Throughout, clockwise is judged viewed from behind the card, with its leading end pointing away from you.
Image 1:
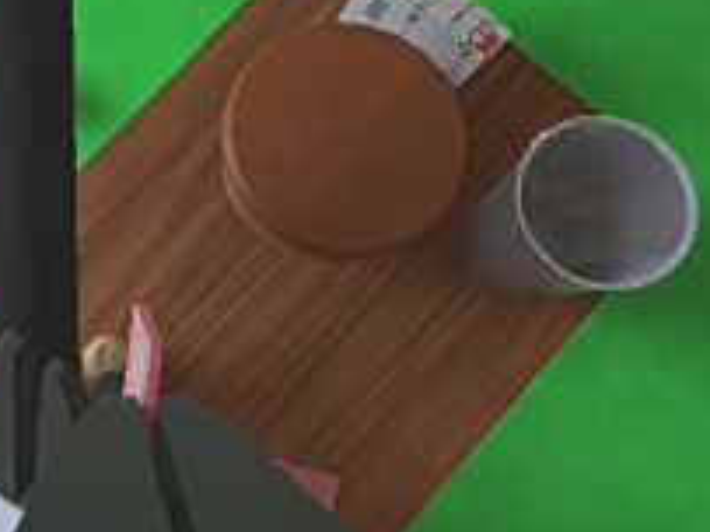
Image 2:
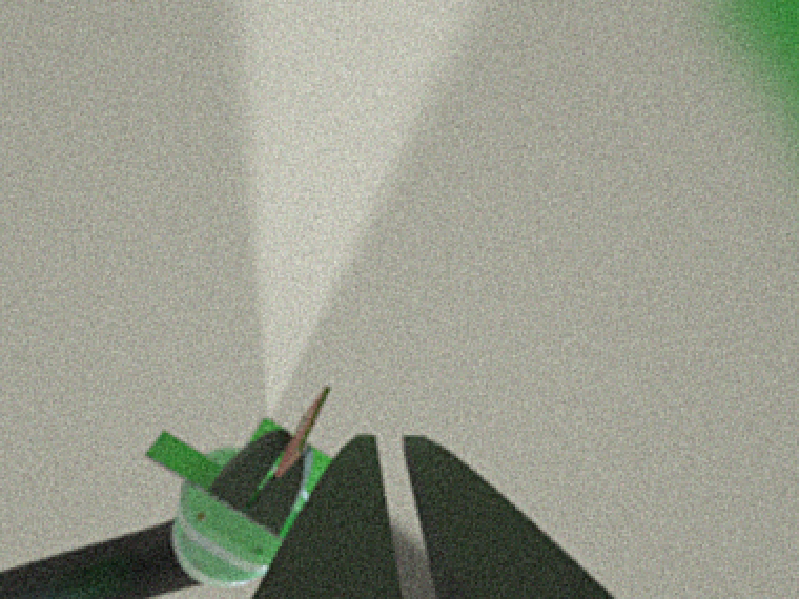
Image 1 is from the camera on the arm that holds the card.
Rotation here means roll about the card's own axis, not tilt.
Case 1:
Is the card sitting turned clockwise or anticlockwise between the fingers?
Clockwise

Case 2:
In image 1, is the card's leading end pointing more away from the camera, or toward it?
Away
